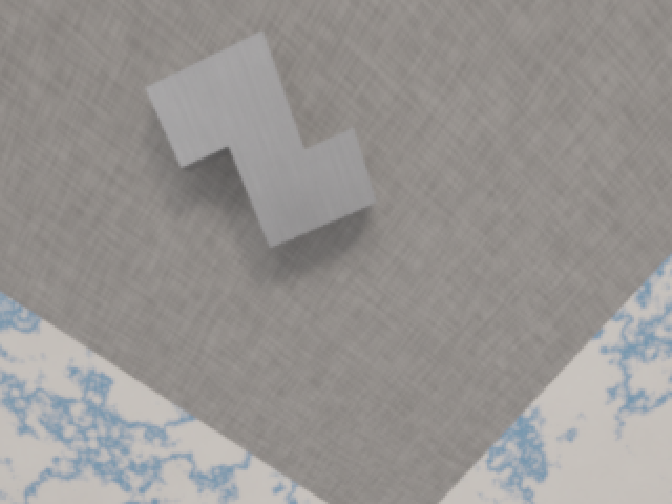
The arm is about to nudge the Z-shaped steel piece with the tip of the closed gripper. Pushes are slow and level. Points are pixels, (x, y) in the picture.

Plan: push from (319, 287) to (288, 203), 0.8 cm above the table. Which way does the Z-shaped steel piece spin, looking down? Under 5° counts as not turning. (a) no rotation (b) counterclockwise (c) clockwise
a

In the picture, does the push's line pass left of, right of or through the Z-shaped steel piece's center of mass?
Through it

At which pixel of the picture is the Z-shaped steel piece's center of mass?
(268, 150)

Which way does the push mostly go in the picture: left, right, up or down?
up
